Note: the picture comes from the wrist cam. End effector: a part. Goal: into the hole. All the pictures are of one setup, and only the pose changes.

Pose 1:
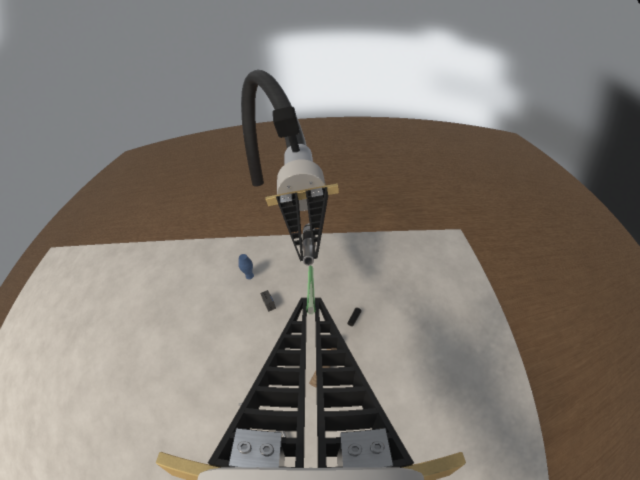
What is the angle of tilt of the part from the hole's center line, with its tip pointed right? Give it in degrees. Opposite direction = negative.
+0.1

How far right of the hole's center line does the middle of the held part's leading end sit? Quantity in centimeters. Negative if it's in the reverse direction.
+0.28

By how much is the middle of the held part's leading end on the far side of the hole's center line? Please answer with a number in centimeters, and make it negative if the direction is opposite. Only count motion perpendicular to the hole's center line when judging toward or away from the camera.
-0.08
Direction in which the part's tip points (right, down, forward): [0.00, -0.10, 0.99]

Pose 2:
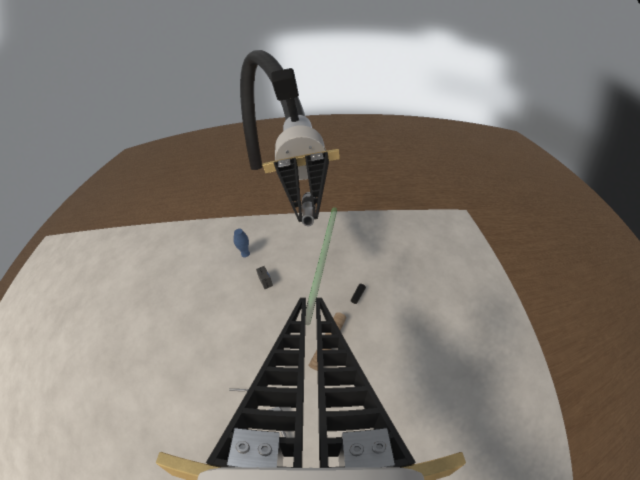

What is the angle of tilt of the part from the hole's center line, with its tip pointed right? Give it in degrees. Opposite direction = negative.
+14.1

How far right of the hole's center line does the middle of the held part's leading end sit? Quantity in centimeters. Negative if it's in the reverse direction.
+2.95

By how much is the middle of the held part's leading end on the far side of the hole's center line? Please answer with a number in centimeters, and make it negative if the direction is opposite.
-1.21
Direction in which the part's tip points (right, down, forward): [0.20, -0.64, 0.74]

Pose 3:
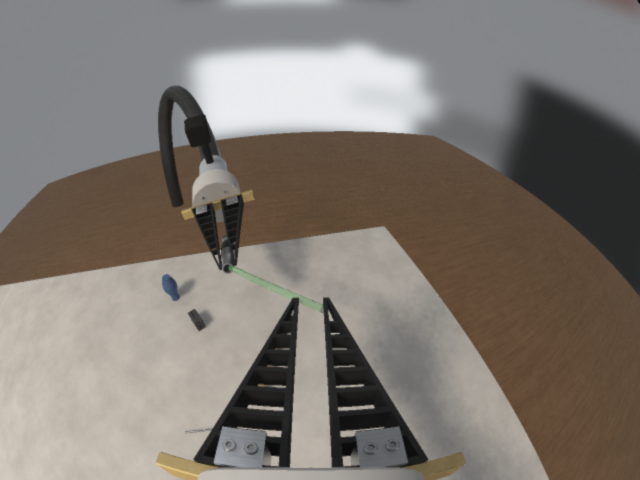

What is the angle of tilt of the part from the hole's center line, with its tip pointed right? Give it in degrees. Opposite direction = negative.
-24.7

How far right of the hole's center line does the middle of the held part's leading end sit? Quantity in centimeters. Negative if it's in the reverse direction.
+0.35

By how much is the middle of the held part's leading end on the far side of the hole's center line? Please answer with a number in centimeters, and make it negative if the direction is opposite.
-1.18
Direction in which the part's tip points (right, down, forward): [-0.68, -0.12, 0.72]
